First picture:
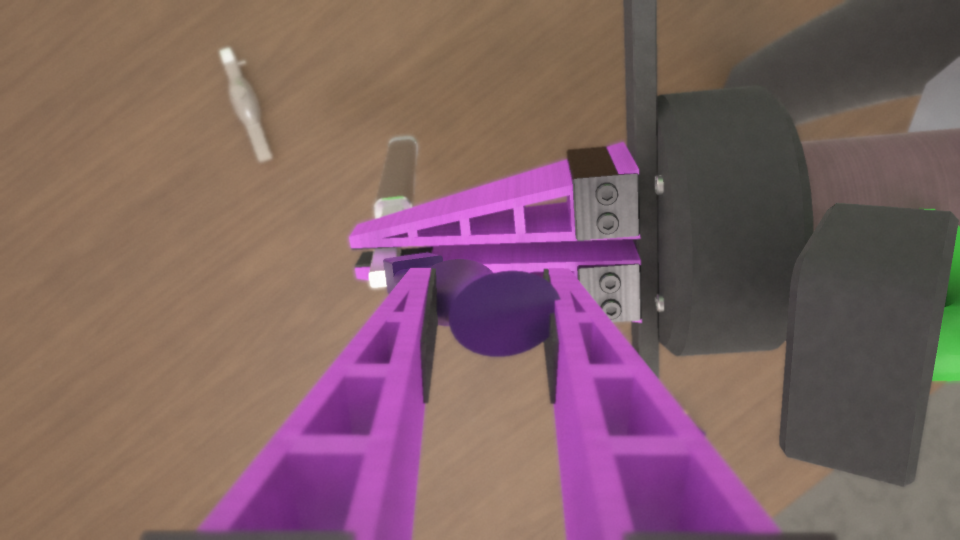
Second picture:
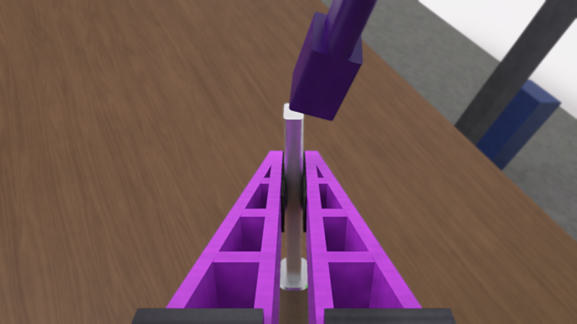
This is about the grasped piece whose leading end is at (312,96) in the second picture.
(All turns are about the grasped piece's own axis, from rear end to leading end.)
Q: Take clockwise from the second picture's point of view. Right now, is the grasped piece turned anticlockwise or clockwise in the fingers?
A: Anticlockwise
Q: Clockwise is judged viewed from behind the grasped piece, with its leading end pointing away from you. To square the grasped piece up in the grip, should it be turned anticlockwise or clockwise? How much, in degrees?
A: Clockwise, 7 deg
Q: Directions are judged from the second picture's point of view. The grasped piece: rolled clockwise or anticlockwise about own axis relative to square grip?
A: Anticlockwise
